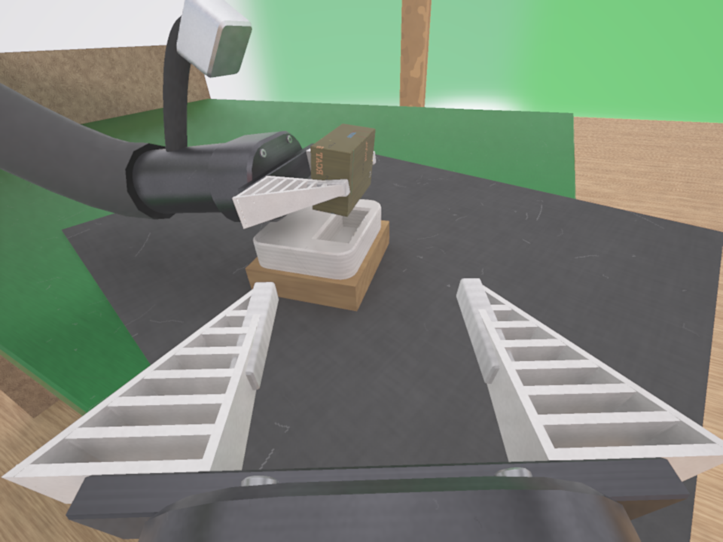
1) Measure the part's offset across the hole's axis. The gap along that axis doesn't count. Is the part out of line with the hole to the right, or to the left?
right
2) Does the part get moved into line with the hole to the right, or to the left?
left
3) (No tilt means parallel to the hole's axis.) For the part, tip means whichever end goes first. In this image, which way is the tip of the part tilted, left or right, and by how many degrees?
Left, 6 degrees
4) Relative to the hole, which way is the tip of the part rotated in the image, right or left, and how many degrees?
Left, 6 degrees
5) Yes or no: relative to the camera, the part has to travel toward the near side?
No
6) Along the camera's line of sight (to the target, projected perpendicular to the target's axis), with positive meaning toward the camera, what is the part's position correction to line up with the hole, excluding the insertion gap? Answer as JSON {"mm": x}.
{"mm": -14.8}
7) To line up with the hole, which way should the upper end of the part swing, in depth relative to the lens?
Away from the lens
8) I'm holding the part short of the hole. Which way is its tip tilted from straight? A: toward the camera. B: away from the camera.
B
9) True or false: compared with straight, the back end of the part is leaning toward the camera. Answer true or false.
true
